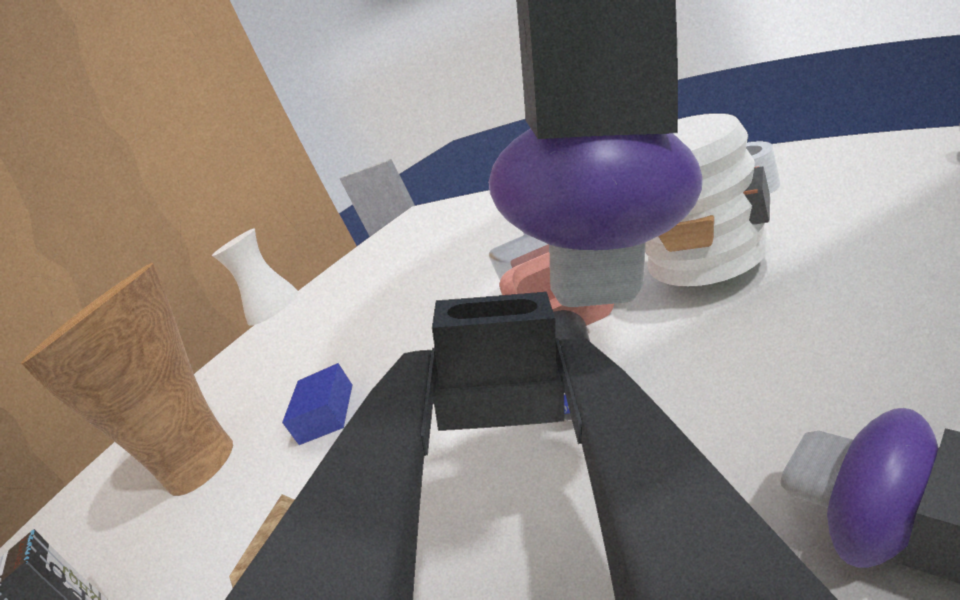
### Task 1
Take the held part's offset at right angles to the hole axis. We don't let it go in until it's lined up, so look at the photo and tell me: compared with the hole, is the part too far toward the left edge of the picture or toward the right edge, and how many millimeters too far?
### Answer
Toward the right edge, 20.2 mm
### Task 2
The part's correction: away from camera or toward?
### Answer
Away from the camera.
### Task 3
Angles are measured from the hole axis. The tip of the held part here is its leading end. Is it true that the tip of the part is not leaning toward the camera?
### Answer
Yes
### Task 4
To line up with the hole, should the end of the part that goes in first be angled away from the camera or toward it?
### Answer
toward
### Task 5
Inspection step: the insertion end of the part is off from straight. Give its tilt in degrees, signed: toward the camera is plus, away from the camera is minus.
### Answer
-3°
